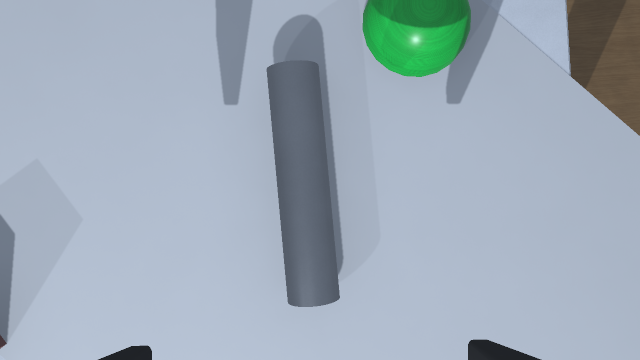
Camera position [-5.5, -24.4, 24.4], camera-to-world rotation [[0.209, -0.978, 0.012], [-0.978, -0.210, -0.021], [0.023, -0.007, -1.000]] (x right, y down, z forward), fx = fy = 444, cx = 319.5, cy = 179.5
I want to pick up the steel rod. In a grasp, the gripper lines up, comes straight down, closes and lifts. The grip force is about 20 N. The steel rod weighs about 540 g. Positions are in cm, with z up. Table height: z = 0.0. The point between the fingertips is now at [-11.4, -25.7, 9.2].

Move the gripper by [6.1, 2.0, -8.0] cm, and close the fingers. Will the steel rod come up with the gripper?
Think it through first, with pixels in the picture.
Open fingertips: [193, 177] and [400, 175]
Their height above the table: 1.1 cm
Way in: clear.
The fingers overlap it by 1.6 cm from their tips.
Width at the pads: 2.7 cm
Once gripped, the pads press on it about 5° from head-on.
Weight: about 540 g
Center of mass: [303, 183], 0.4 cm horizontally from the middle of where it's gripped
The pads can hold that.
Answer: Yes
